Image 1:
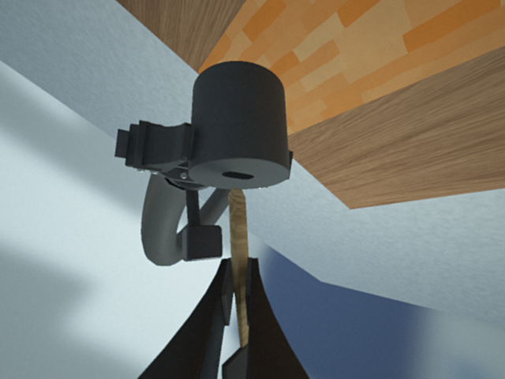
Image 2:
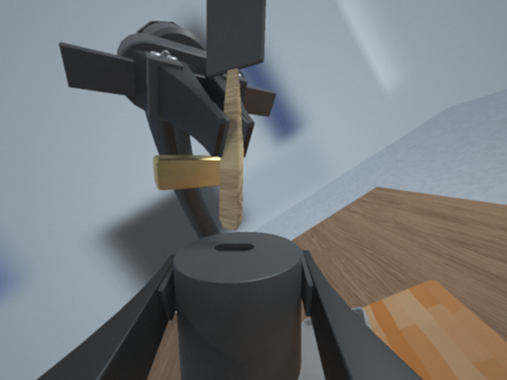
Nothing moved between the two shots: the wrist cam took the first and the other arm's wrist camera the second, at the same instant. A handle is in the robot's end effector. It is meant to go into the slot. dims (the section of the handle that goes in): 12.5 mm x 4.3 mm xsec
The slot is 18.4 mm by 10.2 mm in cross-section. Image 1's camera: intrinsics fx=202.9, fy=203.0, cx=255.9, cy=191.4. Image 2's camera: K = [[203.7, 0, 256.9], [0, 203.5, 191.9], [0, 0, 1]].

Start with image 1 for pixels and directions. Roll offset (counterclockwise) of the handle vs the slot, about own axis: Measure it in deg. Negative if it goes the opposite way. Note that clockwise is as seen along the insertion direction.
-29
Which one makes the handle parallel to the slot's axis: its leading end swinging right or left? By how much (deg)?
Right, 2 deg
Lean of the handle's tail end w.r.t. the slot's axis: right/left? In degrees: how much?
Right, 2 deg
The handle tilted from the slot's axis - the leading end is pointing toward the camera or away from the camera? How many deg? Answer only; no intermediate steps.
Toward, 2 deg
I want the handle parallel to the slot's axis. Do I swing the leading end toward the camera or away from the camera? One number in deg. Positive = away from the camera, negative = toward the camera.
2
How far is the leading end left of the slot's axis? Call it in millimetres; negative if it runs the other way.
0.7
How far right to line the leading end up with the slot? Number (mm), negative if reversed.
0.7
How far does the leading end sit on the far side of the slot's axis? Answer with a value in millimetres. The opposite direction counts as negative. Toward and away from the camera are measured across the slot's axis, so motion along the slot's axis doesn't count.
-3.1
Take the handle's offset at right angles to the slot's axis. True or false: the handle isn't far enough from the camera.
True
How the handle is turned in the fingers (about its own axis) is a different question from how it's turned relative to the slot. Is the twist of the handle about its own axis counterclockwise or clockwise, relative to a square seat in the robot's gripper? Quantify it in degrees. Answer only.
Counterclockwise, 26 deg
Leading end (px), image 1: (237, 189)
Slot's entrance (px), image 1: (238, 175)
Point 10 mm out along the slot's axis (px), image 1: (238, 194)
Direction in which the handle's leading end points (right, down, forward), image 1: [-0.06, -0.98, 0.20]
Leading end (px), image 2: (230, 228)
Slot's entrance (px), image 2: (234, 247)
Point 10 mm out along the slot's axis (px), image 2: (233, 226)
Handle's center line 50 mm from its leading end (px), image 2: (232, 119)
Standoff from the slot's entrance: 8.1 mm
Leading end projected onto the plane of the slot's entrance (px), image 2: (230, 245)
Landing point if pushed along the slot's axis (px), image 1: (237, 174)
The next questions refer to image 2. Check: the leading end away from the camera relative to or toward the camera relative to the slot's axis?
Away
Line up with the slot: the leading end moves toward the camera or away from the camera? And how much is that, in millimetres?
Toward, 2.8 mm
